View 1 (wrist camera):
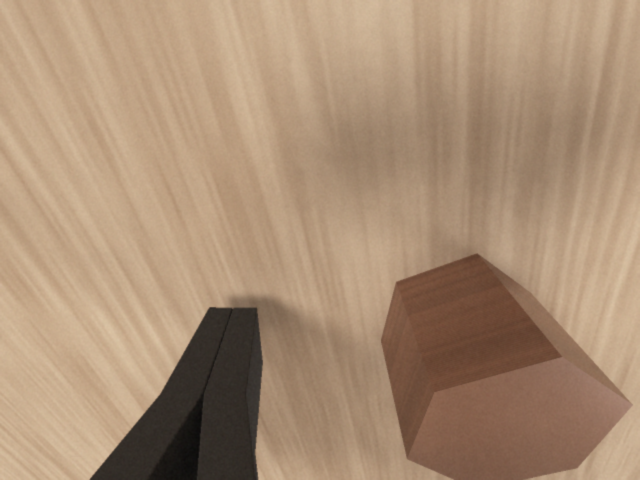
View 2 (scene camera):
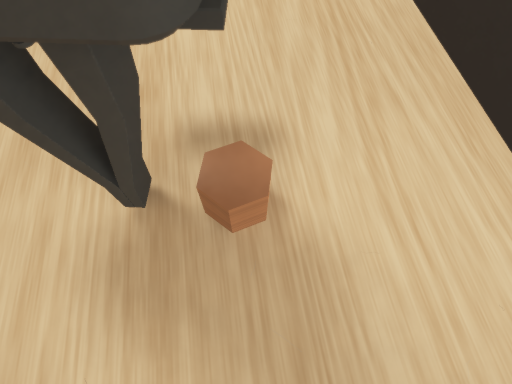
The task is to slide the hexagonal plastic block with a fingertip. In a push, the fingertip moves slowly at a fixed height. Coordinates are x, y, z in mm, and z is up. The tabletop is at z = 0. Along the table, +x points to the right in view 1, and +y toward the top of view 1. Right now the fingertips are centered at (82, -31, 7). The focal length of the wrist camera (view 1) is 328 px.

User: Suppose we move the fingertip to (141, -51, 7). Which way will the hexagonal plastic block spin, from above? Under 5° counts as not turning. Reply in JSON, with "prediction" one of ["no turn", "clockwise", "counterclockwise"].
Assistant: {"prediction": "counterclockwise"}

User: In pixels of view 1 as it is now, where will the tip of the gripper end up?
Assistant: (445, 384)

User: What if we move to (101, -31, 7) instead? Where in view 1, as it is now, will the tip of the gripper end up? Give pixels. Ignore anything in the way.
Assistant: (308, 336)
